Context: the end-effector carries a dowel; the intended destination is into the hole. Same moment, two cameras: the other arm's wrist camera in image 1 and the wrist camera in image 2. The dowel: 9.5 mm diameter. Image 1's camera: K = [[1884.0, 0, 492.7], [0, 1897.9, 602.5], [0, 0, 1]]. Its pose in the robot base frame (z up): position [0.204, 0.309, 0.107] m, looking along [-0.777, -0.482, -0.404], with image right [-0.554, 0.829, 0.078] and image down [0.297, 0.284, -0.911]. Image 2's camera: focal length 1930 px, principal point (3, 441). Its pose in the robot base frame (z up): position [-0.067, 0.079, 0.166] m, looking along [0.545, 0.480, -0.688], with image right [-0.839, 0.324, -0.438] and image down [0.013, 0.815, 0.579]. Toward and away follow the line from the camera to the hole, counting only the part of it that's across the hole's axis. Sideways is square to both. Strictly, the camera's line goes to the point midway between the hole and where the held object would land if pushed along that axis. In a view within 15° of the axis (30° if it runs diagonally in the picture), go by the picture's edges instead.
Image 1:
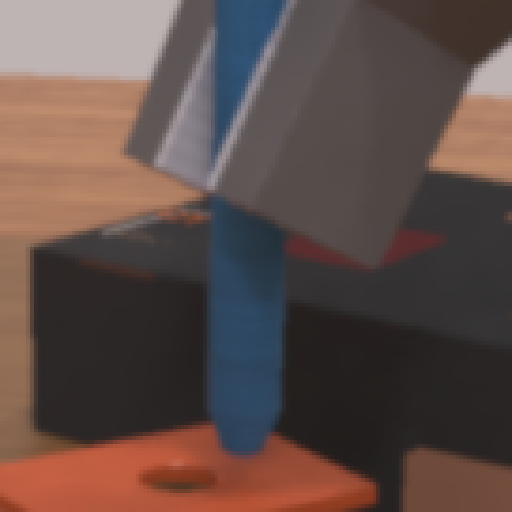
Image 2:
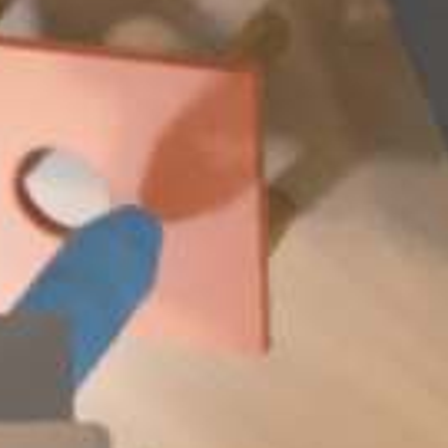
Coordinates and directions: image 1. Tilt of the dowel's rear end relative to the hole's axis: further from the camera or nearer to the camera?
Nearer
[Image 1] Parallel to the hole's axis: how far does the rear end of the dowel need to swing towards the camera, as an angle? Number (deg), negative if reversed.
-8.0
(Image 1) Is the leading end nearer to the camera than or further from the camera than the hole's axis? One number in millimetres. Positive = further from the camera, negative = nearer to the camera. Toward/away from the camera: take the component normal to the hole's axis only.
4.8
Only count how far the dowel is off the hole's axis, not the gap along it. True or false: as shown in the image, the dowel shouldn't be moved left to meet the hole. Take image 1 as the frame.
False
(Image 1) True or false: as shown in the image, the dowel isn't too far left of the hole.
True
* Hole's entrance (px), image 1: (179, 477)
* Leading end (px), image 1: (242, 446)
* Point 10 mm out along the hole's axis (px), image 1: (179, 403)
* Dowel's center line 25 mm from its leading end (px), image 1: (247, 268)
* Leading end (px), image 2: (137, 228)
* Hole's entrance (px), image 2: (60, 194)
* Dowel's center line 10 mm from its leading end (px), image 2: (89, 290)
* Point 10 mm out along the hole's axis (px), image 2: (16, 245)
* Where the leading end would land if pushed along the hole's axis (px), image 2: (149, 213)
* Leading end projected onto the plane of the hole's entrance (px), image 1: (241, 466)
